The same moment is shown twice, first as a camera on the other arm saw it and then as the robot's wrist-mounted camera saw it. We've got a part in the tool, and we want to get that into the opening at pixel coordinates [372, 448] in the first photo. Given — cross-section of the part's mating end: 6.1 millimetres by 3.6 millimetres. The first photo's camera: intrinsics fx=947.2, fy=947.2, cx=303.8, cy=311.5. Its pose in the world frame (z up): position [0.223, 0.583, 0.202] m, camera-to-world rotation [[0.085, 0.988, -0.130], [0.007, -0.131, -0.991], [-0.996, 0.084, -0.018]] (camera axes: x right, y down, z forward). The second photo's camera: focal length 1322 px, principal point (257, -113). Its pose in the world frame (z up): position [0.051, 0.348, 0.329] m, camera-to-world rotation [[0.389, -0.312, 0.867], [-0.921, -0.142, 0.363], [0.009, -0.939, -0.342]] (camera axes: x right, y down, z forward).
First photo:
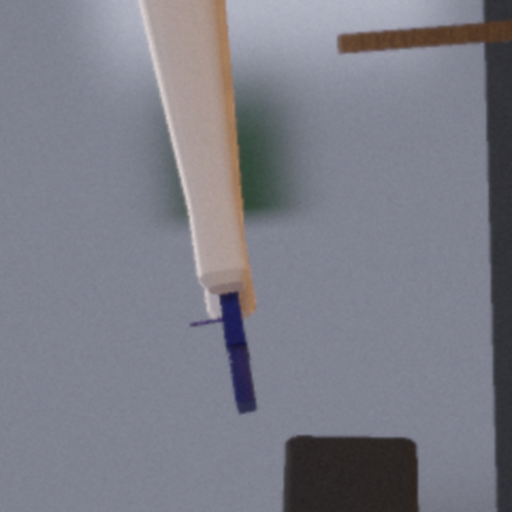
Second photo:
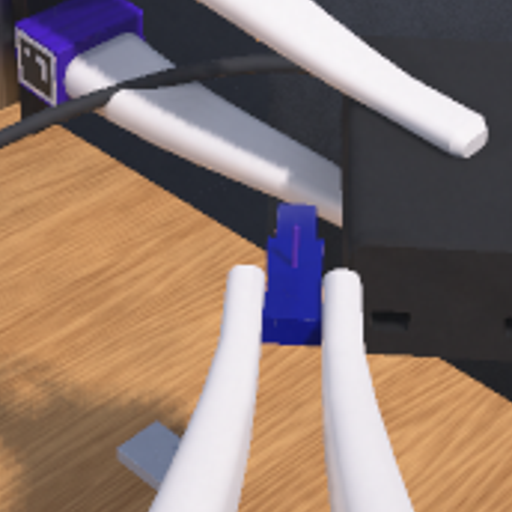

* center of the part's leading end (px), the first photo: (246, 407)
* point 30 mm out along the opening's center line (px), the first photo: (372, 311)
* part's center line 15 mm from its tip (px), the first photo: (235, 334)
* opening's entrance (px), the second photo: (390, 321)
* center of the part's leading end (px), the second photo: (296, 214)
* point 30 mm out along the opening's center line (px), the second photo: (398, 475)
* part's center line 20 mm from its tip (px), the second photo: (293, 283)
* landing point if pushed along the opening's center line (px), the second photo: (297, 206)
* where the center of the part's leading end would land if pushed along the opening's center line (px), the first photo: (246, 416)
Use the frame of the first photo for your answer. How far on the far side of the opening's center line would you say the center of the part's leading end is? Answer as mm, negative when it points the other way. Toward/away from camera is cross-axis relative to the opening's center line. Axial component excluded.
-15
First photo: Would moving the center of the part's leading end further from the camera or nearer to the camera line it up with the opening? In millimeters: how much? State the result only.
15 mm further
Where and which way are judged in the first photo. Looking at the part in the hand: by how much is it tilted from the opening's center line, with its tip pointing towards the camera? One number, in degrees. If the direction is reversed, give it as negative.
0
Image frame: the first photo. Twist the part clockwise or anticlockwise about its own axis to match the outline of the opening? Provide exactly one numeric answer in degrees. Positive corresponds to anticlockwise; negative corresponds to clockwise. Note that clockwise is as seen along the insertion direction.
0
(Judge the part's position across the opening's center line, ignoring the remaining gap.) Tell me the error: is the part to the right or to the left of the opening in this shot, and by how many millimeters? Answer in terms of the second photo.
To the left, 15 millimeters
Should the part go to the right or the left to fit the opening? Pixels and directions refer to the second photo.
It should go to the right.
